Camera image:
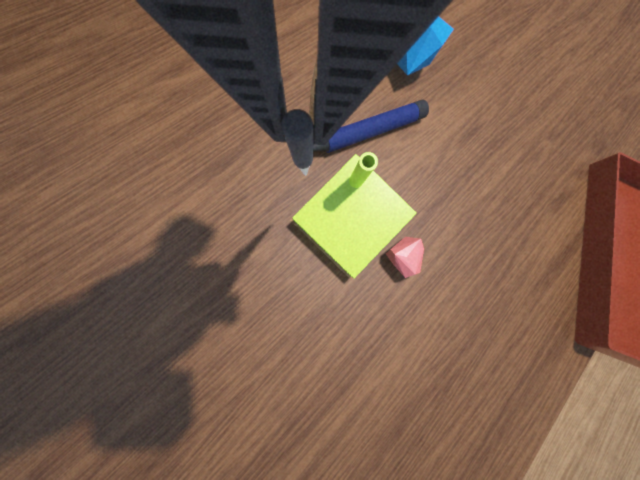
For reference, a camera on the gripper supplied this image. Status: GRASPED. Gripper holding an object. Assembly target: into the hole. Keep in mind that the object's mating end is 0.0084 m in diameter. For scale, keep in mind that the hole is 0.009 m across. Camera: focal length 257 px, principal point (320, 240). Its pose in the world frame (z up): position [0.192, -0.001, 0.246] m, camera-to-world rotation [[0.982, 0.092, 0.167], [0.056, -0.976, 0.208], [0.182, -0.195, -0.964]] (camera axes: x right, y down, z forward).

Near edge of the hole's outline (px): (366, 167)
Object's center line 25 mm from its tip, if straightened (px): (304, 161)
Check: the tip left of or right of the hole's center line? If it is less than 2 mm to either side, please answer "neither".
Left
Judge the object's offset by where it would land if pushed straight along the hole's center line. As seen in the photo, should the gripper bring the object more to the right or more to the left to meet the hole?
It should bring it more to the right.
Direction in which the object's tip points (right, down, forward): [-0.03, -0.09, 1.00]
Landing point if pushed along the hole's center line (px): (305, 175)
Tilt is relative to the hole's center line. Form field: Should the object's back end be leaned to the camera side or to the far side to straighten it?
The back end should be leaned 7.5° to the far side.
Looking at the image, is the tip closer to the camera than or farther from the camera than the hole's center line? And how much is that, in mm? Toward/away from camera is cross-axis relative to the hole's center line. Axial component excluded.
22.2 mm closer
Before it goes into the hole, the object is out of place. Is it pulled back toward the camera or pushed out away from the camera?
Pulled back
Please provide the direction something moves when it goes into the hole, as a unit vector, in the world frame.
[0.14, 0.16, -0.98]
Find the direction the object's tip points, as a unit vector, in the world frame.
[0.13, 0.29, -0.95]
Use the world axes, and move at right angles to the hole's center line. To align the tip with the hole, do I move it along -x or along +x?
+x
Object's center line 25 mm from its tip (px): (304, 167)
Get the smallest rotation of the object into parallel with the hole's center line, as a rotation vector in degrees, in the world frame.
[-8, 0, -1]
